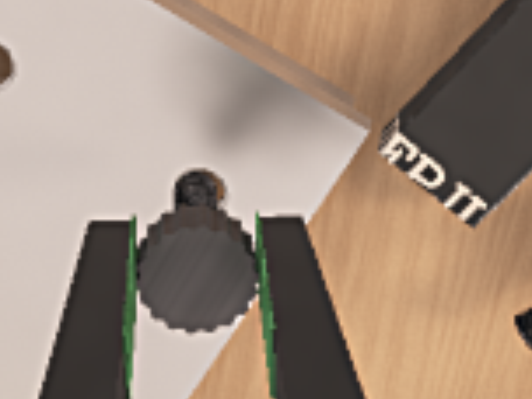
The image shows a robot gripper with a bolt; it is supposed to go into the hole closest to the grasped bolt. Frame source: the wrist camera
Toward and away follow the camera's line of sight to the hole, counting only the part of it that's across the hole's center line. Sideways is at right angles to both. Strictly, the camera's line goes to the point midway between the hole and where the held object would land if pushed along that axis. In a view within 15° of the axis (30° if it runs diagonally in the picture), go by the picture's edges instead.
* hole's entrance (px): [200, 194]
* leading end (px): [194, 190]
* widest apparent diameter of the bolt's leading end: 42 px
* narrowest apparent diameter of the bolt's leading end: 38 px
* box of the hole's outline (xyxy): [178, 173, 222, 214]
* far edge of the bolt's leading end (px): [186, 207]
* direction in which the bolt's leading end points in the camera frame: [-0.01, -0.33, 0.94]
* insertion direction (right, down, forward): [0.22, -0.31, 0.92]
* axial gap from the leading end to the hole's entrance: 1.2 cm
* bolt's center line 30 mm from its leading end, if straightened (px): [153, 270]
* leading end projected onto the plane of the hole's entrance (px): [208, 162]

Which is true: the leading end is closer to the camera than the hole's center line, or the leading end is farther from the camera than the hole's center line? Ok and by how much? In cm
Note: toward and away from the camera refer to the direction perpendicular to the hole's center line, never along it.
closer, 0.7 cm

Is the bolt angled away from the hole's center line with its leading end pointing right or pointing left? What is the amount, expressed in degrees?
left, 12 degrees

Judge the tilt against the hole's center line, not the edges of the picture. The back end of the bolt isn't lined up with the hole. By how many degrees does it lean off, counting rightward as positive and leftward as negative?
+12°
